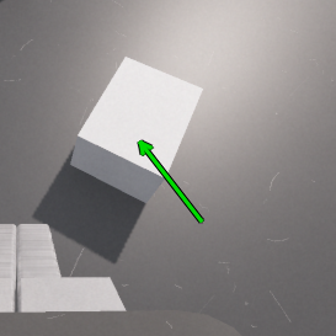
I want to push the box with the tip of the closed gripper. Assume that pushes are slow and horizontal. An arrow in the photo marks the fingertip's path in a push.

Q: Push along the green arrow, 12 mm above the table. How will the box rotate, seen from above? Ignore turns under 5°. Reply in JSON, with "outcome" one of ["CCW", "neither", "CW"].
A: {"outcome": "CW"}
